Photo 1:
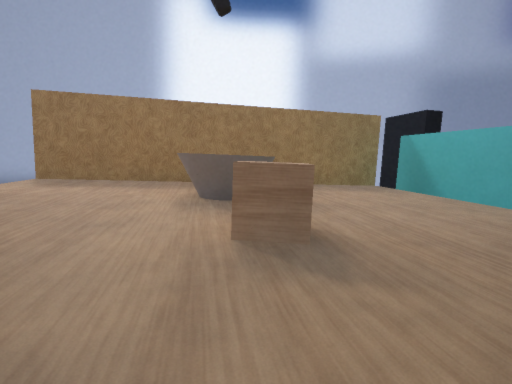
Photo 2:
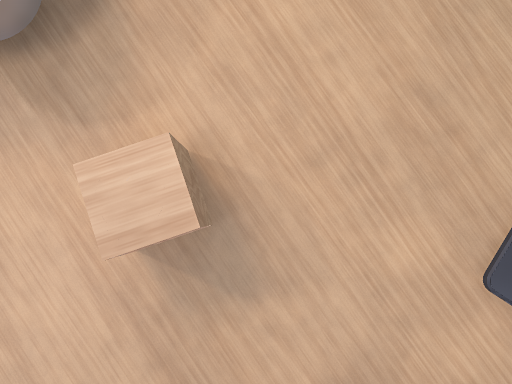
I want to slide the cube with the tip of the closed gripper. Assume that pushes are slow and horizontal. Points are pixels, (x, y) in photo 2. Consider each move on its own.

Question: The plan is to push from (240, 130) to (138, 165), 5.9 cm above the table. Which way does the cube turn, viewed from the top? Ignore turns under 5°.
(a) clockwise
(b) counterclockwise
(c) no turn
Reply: b

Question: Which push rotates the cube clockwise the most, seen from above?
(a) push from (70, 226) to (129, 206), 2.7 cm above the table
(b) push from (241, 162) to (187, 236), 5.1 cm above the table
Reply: (b)
